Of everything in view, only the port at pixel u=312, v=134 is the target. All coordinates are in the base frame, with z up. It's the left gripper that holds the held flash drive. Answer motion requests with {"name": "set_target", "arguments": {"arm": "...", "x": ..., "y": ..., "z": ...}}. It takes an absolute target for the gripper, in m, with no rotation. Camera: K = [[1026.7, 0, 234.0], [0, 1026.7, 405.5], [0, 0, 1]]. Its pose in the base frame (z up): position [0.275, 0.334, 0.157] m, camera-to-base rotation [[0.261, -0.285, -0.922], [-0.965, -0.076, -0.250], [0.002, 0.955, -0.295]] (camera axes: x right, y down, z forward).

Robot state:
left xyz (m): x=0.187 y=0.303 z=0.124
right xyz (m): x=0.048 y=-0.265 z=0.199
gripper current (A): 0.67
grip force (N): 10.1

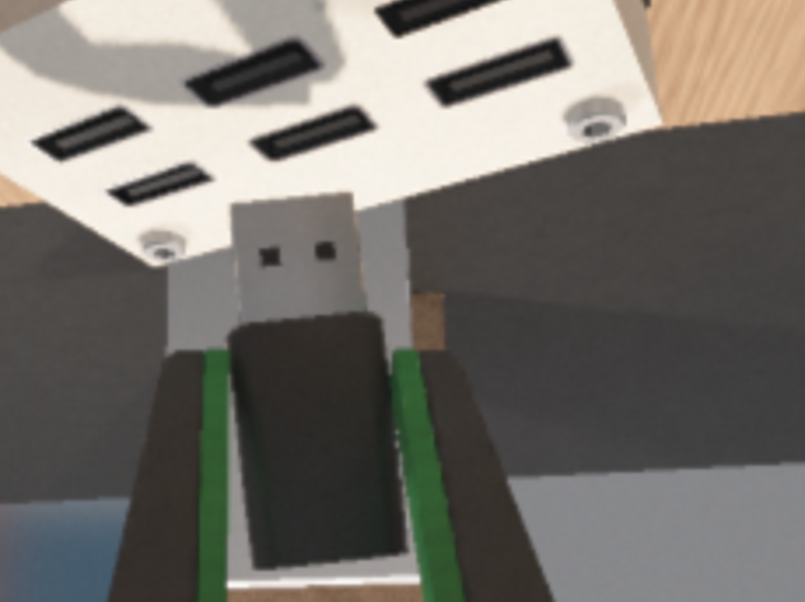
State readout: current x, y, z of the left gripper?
x=0.187 y=0.303 z=0.124
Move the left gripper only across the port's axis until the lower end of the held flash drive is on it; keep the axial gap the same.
{"name": "set_target", "arguments": {"arm": "left", "x": 0.184, "y": 0.299, "z": 0.124}}
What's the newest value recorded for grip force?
10.1 N
